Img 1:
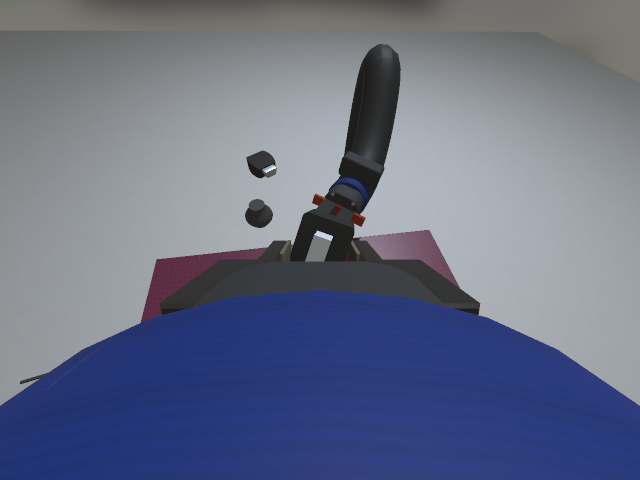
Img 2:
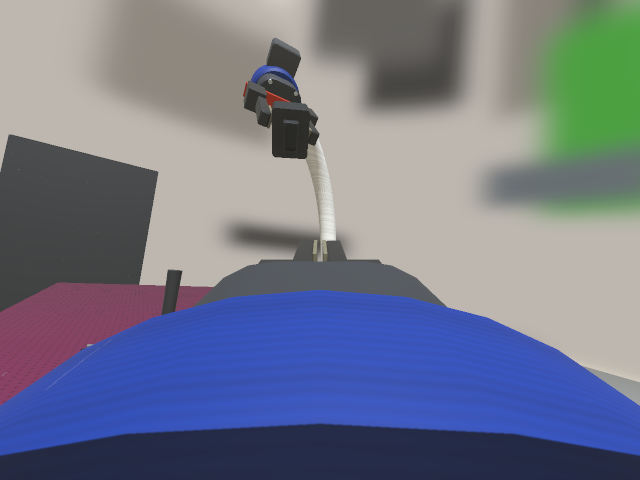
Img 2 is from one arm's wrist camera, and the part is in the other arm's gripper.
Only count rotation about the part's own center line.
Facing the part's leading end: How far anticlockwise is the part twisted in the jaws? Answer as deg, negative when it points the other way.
19
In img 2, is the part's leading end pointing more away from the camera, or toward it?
Toward
